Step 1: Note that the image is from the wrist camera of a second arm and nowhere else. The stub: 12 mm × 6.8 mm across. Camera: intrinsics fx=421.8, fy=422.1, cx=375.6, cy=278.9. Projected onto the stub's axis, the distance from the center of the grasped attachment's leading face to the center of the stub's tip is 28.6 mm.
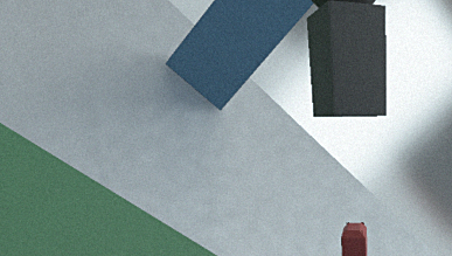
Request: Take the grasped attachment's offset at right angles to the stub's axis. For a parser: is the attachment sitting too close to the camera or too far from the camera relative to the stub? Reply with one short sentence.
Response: It is too close to the camera.
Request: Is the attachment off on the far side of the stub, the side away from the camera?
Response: No
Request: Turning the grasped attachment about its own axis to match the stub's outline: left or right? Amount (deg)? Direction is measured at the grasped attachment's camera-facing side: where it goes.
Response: 23° left
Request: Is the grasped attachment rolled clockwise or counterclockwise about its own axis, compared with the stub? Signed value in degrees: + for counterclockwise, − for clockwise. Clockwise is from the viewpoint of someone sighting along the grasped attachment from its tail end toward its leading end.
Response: 23
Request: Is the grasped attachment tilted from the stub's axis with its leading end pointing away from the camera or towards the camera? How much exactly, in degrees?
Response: 0°
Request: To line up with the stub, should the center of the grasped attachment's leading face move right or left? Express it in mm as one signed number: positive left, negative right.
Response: -0.4
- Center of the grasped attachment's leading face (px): (348, 117)
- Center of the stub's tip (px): (354, 226)
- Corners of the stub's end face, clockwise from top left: (346, 222), (363, 221), (362, 230), (343, 231)
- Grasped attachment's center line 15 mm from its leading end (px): (345, 47)
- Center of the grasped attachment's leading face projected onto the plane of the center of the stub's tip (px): (352, 230)
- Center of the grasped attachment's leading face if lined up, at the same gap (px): (349, 116)
